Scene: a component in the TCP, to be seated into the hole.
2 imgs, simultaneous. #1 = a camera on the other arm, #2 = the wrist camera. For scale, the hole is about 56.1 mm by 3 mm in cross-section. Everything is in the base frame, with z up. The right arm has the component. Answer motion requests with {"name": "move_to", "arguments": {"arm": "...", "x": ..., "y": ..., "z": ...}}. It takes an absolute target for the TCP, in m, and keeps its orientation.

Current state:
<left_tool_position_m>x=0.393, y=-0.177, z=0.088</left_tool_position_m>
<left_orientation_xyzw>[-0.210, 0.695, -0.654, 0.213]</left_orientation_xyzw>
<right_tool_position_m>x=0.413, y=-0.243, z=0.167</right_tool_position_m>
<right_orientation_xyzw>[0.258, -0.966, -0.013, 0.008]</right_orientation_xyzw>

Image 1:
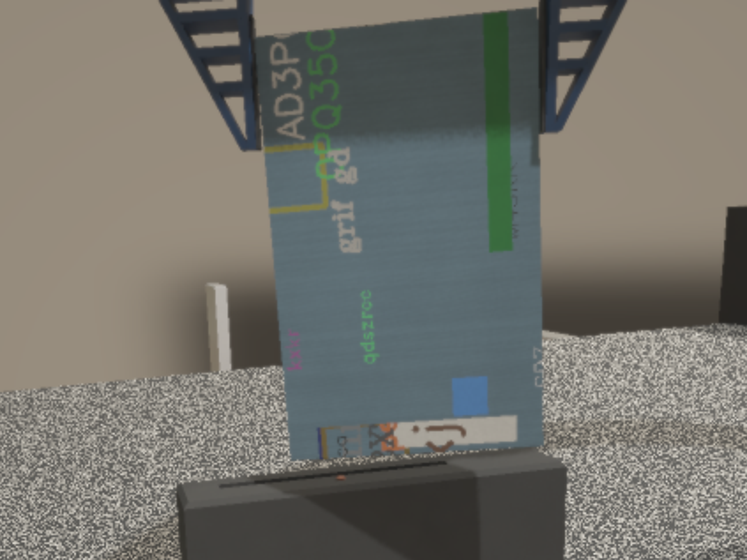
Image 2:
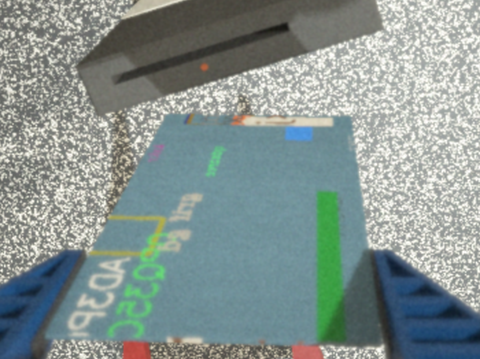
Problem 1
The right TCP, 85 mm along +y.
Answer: {"name": "move_to", "arguments": {"arm": "right", "x": 0.413, "y": -0.158, "z": 0.167}}
